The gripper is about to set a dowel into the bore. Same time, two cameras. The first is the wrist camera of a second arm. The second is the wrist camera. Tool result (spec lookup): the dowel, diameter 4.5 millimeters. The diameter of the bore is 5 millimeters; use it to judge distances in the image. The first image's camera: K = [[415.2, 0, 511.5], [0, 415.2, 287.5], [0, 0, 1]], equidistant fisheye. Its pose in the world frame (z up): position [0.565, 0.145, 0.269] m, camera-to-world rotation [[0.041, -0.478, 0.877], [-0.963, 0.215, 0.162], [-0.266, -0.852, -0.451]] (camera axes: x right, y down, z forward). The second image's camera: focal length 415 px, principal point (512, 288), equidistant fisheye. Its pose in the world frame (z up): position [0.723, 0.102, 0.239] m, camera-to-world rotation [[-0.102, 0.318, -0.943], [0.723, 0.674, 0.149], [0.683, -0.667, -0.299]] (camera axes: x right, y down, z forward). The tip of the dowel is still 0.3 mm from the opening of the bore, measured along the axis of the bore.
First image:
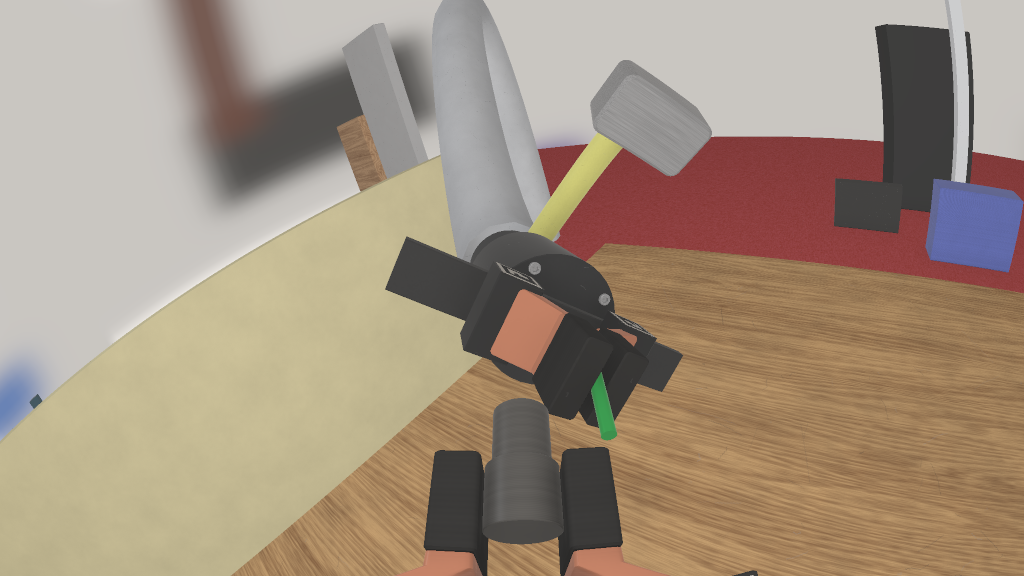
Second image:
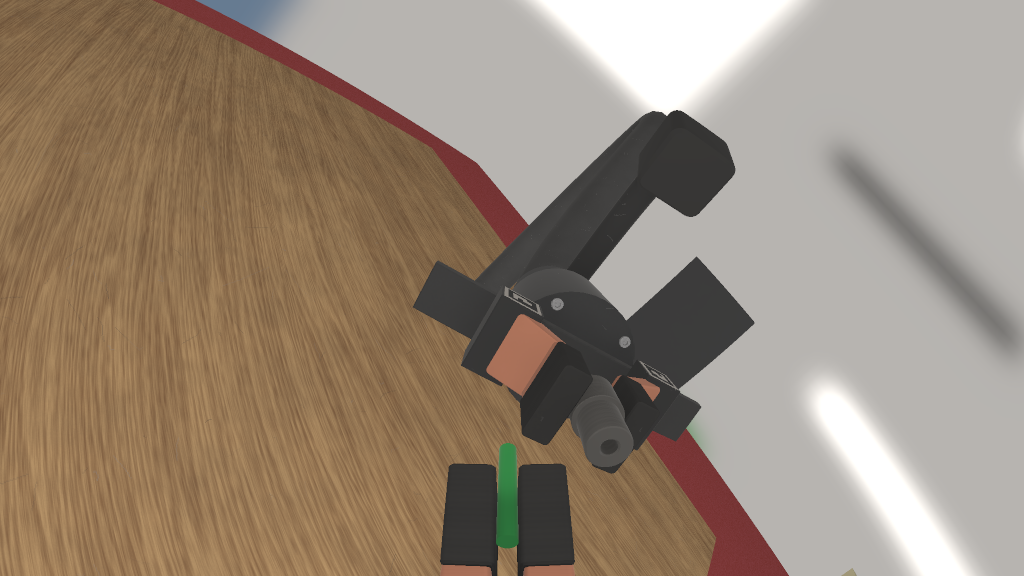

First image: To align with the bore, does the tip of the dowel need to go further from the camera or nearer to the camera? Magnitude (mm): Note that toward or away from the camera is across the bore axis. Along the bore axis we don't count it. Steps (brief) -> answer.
The first image: tip at (609, 435), bore at (520, 413)
The second image: tip at (507, 449), bore at (609, 447)
Let g be the gap along the axis, d the offset away from the first image's camera, and s the offset to the right in the first image
s ≈ 22.0 mm
In the first image it looks -7.1 mm out along the axis: 0.82 g - 0.57 d + 0.08 s = -7.1
In the second image it looks -24.6 mm across the axis (right is positive): -0.87 d - 0.5 s = -24.6
Solving: g = 0.1 mm, d = 15.6 mm
=> nearer, 15.6 mm

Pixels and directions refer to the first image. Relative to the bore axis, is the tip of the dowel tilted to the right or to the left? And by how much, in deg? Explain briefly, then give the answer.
Tip at (609, 435)
20 mm back along its center line: (596, 382)
If it were straight, that would be at (599, 380)
The difference has a component of 2.4 px to the left
At about 3.27 px/mm, that's 2.4 / 3.27 = 0.7 mm
Its tail end leans asin(0.7 / 20) = 2° that way, so its tip points to the right
=> right, 2 degrees

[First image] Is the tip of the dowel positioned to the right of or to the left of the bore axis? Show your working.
Tip at (609, 435), bore at (520, 413)
Gap along the axis ≈ 0.3 mm
Pushed straight in, it lands at (609, 436)
Its miss has a component of 85.6 px to the right
Scale that way ≈ 3.9 px/mm
Offset = 85.6 / 3.9 = 21.9 mm
=> right

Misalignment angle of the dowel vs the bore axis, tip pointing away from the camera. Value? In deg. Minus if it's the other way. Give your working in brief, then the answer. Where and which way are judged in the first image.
Tip at (609, 435)
20 mm back along its center line: (596, 382)
If it were straight, that would be at (599, 380)
The difference has a component of 2.3 px further from the camera
At about 2.05 px/mm, that's 2.3 / 2.05 = 1.1 mm
Its tail end leans asin(1.1 / 20) = 3° that way, so its tip points nearer to the camera
=> -3
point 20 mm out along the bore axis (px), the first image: (519, 354)
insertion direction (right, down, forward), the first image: [0.00, 0.61, -0.79]
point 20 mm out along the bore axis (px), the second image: (627, 495)
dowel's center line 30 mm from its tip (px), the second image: (507, 537)
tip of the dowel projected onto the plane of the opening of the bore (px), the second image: (507, 449)

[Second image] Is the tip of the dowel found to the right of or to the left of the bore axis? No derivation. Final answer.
left
